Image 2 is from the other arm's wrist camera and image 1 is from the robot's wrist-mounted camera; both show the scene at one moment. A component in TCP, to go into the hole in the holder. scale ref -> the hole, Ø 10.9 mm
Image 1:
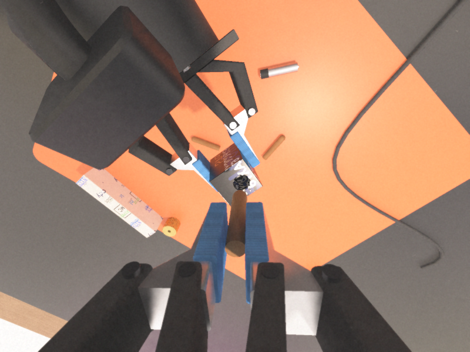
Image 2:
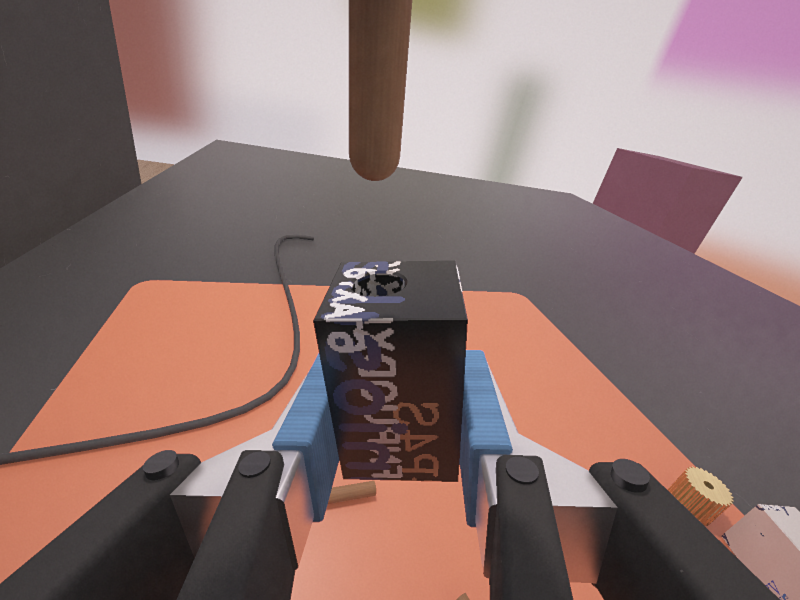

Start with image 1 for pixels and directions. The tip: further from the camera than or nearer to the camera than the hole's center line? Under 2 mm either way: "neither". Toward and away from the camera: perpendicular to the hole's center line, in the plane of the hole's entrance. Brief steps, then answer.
Image 1: tip at [240, 194], hole at [241, 182]
Image 2: tip at [373, 179], hole at [378, 282]
Let g be the gap along the axis, d the offset away from image 1's camera, and s the offset to the right in image 1
s ≈ -2.8 mm
In image 1 it looks 5.8 mm out along the axis: 0.44 g + 0.9 d + 0.02 s = 5.8
In image 2 it looks 16.9 mm out along the axis: 0.89 g + 0.39 d + 0.22 s = 16.9
Solving: g = 21.4 mm, d = -4.0 mm
=> Nearer

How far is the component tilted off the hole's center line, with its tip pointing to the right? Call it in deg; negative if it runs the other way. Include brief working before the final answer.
Tip at [240, 194]
30 mm back along its center line: [237, 226]
If it were straight, that would be at [247, 226]
The difference has a component of 10.1 px to the left
At about 2.27 px/mm, that's 10.1 / 2.27 = 4.4 mm
Its rear end leans asin(4.4 / 30) = 8° that way, so its tip points to the right
=> 8
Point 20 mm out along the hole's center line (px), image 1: [246, 197]
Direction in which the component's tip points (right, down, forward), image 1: [0.06, -0.40, 0.91]
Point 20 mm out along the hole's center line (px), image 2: [370, 181]
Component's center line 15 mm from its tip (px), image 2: [377, 72]
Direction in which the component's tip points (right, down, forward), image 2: [-0.08, 0.82, 0.57]
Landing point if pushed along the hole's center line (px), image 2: [382, 293]
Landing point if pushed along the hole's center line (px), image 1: [236, 178]
